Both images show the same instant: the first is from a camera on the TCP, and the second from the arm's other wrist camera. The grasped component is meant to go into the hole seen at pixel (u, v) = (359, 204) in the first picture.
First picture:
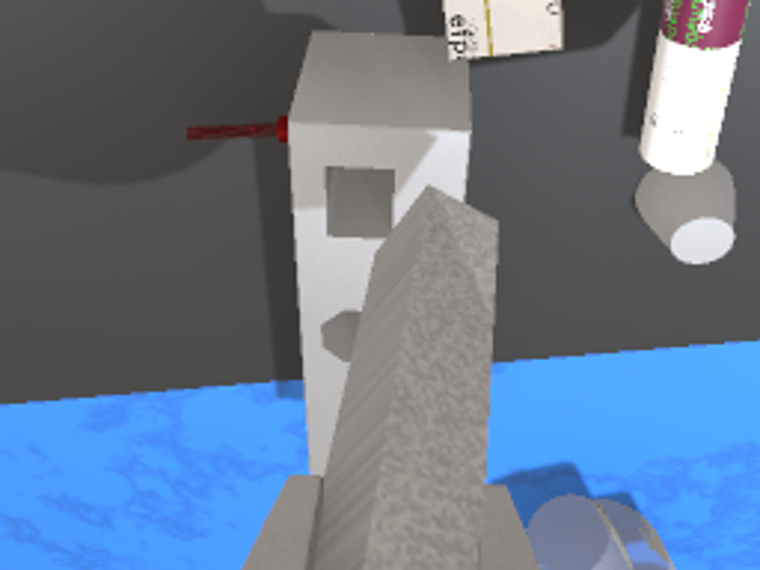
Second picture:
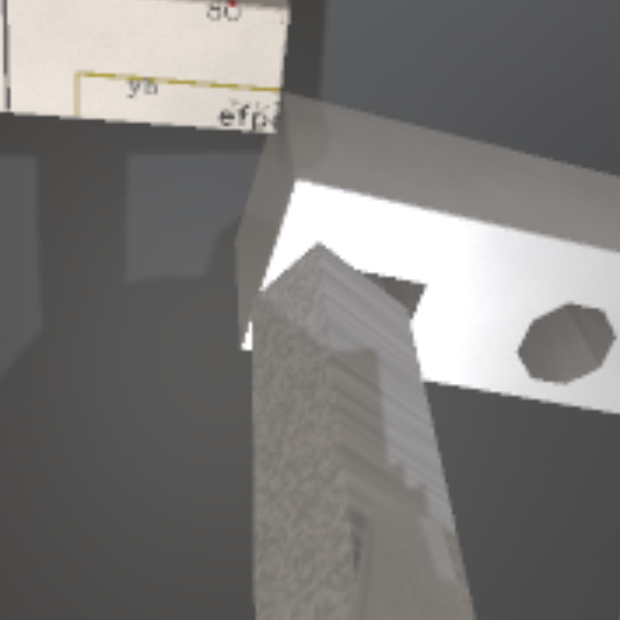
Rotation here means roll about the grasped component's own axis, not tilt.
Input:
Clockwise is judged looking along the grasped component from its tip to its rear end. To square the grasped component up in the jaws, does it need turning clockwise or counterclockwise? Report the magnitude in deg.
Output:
Clockwise, 27.4°

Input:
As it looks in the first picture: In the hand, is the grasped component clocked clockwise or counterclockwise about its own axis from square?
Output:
Clockwise
